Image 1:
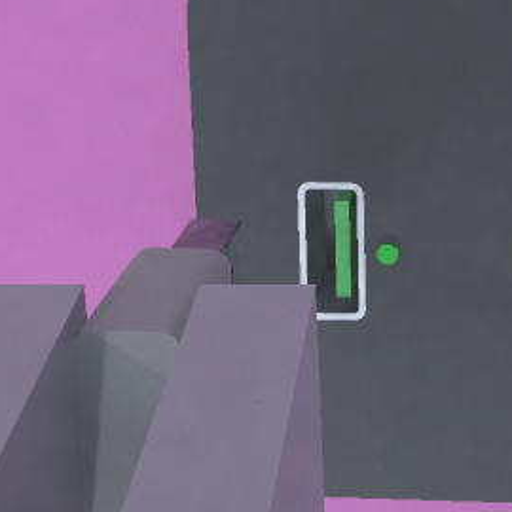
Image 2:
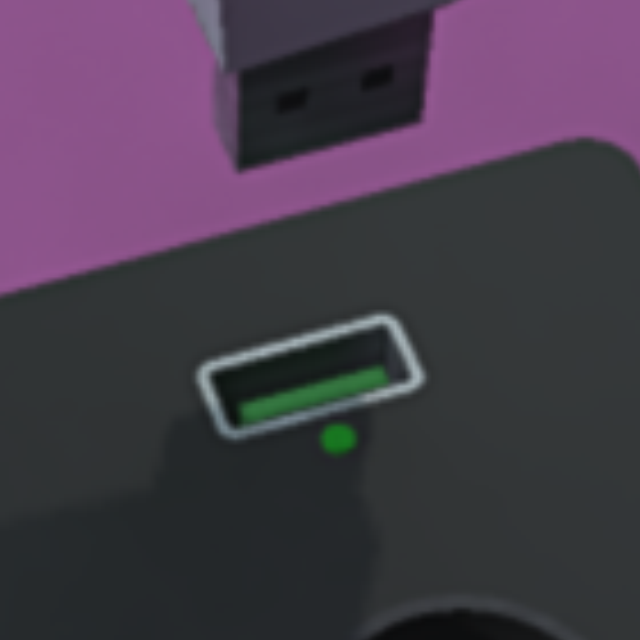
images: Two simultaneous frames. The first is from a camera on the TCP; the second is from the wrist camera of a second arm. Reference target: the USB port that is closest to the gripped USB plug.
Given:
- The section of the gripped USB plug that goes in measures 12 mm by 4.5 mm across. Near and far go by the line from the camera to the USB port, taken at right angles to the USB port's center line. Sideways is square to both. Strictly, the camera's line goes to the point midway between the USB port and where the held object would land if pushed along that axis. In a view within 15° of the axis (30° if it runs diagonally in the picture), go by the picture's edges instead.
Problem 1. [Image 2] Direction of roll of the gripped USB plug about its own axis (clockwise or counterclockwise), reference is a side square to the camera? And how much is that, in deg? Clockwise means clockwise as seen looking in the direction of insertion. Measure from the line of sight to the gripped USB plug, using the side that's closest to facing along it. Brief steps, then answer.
Across its tip, its midline runs from (223, 149) to (410, 98)
Square to the camera, that would run from (218, 119) to (417, 128)
So it's rolled about 23° counterclockwise
So: 23 deg counterclockwise
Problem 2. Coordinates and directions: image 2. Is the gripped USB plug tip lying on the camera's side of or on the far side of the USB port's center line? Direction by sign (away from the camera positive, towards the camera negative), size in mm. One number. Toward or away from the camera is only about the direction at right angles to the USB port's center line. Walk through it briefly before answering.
Image 2: tip at (317, 124), USB port at (309, 376)
Image 1: tip at (219, 285), USB port at (332, 251)
Let g be the gap along the axis, d the offset away from image 2's camera, and s the offset to the right in image 2
s ≈ -0.6 mm
In image 2 it looks 15.4 mm out along the axis: 0.57 g + 0.82 d = 15.4
In image 1 it looks -7.7 mm across the axis (right is positive): -1.0 d + 0.01 s = -7.7
Solving: g = 15.9 mm, d = 7.7 mm
So: 7.7
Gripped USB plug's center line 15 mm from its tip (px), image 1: (178, 355)
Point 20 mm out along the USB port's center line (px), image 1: (297, 333)
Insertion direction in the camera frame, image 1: [0.06, -0.29, 0.96]
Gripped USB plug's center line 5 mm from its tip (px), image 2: (320, 69)
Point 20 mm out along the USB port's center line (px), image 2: (323, 181)
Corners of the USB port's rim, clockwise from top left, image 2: (205, 372), (387, 321), (415, 380), (230, 432)
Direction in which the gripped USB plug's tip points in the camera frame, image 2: [0.10, 0.54, 0.83]
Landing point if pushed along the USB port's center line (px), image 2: (307, 279)
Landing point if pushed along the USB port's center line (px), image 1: (253, 225)
